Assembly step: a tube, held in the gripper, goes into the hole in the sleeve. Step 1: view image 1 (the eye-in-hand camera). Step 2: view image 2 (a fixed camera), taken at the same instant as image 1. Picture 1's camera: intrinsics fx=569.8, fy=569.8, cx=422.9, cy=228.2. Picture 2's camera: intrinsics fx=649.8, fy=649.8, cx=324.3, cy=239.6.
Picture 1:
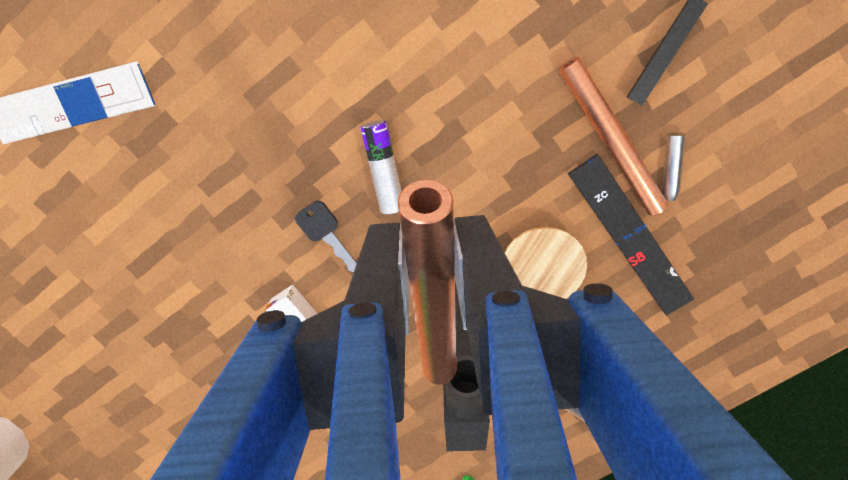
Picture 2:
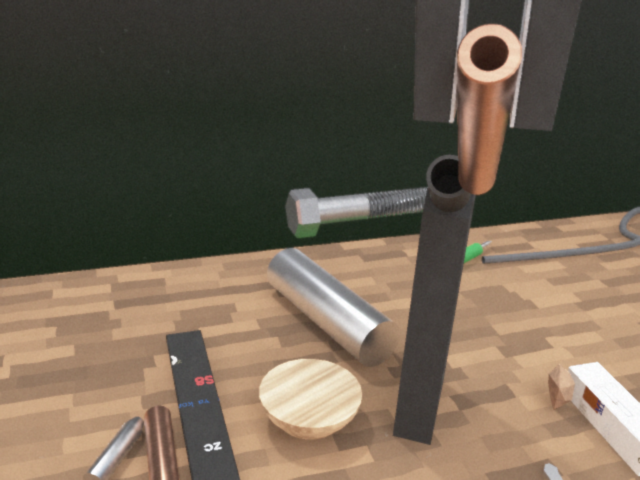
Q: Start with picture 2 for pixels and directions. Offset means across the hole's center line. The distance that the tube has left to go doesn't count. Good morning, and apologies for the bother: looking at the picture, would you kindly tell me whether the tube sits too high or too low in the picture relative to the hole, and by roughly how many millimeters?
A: Too low, by 2.4 mm

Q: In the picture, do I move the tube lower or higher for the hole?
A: Move it higher in the picture.

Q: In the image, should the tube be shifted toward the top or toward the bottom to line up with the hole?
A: Toward the top

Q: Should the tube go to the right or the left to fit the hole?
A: It should go to the left.
